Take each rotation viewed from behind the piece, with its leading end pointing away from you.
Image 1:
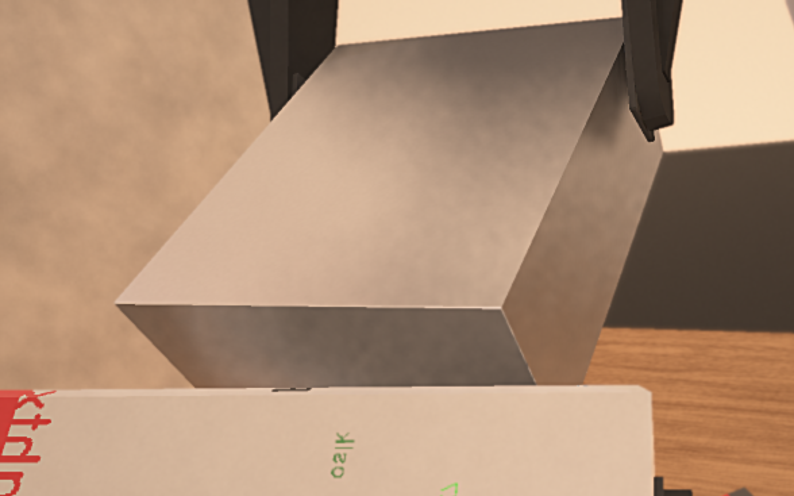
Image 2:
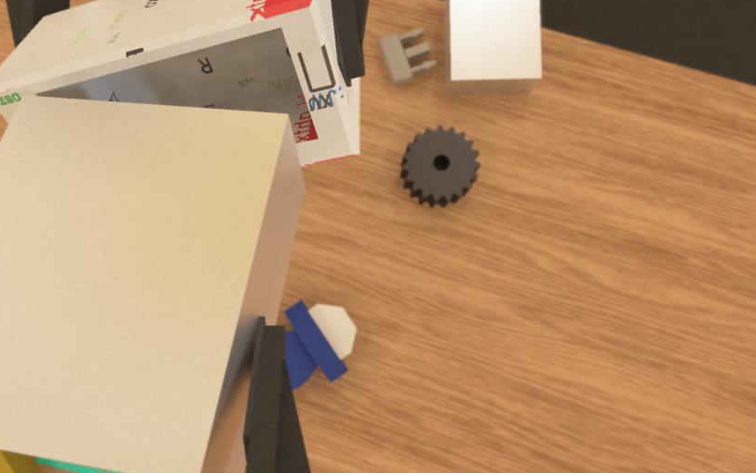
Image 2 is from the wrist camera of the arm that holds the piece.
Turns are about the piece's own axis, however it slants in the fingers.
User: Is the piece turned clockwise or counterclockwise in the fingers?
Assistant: counterclockwise

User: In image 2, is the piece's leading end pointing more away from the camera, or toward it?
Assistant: away

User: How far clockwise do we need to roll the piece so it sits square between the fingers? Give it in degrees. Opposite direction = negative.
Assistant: 7
